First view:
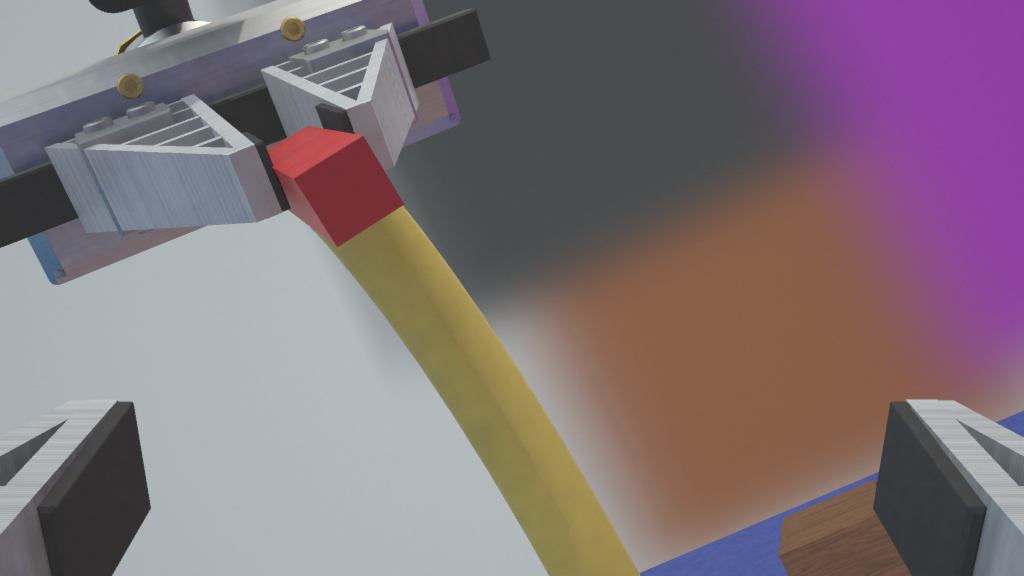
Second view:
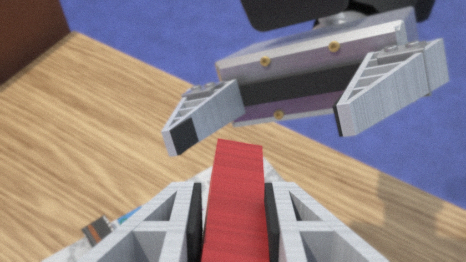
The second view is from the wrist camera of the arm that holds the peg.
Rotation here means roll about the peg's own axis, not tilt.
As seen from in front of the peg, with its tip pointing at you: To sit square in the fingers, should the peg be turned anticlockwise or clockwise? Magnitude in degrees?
clockwise, 10.1 degrees

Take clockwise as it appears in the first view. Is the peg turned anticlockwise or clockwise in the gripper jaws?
anticlockwise
